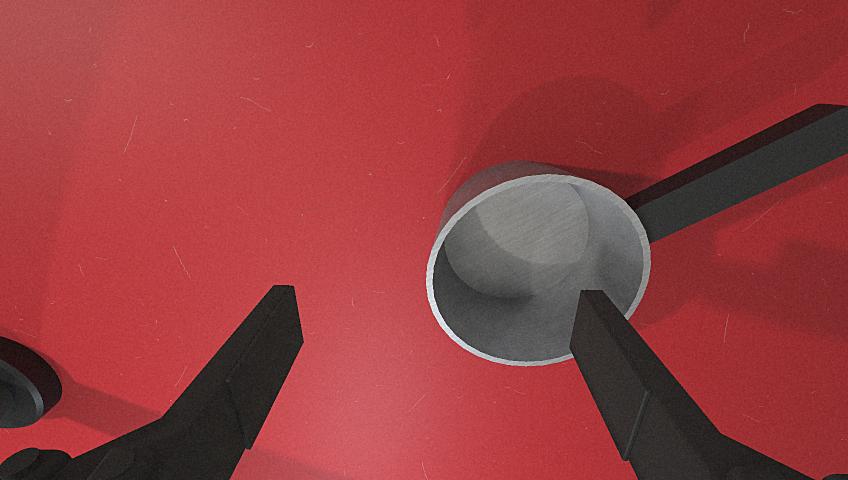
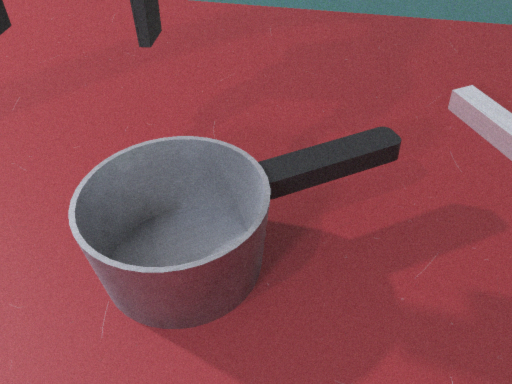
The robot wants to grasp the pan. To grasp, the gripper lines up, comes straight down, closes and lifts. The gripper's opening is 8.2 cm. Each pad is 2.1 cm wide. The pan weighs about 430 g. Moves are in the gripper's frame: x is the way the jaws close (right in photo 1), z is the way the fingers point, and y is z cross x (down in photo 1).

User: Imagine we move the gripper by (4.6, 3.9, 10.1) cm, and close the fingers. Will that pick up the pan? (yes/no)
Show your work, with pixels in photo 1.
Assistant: Open fingertips: (443, 267) and (584, 269)
Their height above the table: 3.8 cm
Way in: a finger hits the pan at (436, 302).
Answer: no

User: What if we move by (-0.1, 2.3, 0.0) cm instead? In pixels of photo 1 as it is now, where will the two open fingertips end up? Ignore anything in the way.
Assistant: (306, 372) and (559, 378)

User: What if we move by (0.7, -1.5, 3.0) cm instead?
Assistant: (342, 230) and (573, 232)

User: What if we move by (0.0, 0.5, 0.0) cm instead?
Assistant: (301, 327) and (571, 332)

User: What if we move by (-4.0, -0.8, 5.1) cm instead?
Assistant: (244, 224) and (438, 226)
